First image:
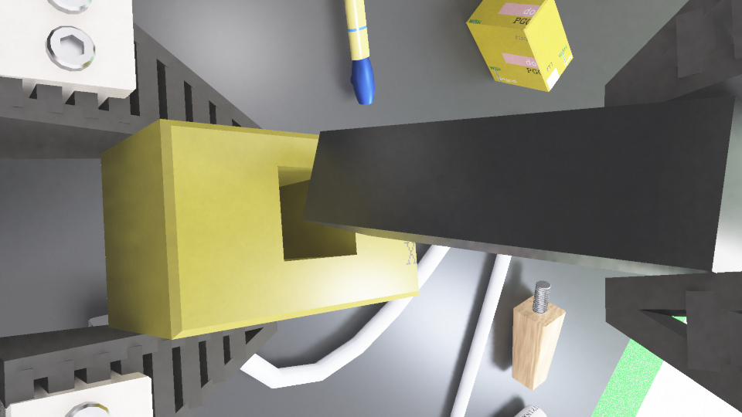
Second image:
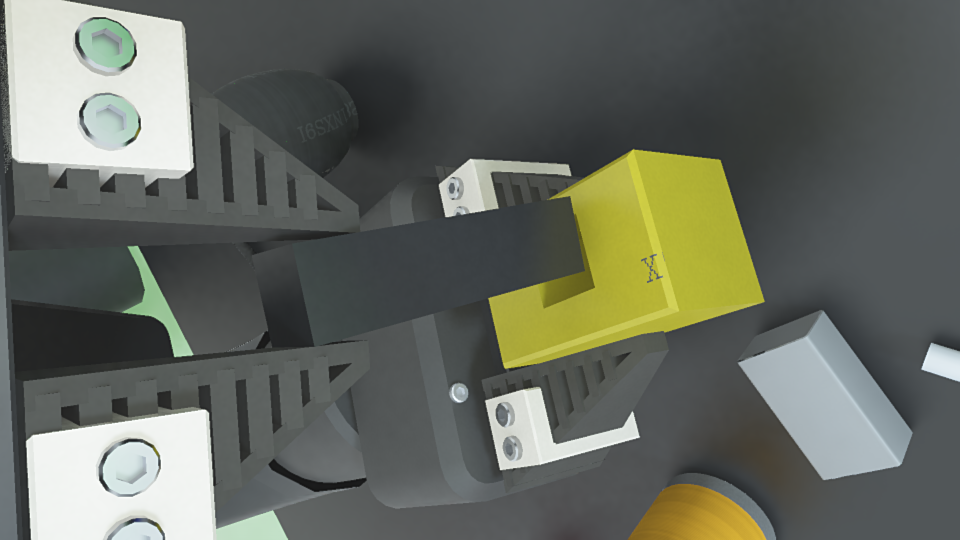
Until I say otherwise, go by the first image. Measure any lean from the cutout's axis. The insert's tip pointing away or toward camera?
away

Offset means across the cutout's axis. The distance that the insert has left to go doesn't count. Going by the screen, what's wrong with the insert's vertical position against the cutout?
It's high

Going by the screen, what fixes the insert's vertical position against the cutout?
Bring it lower

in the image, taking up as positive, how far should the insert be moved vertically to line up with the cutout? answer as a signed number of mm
-3.6 mm

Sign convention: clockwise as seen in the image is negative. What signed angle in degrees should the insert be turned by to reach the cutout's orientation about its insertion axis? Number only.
13

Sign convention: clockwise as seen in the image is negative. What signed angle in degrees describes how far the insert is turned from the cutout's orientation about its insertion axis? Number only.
-13

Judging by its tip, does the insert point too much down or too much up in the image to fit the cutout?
up

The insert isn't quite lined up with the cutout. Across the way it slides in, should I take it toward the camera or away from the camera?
toward
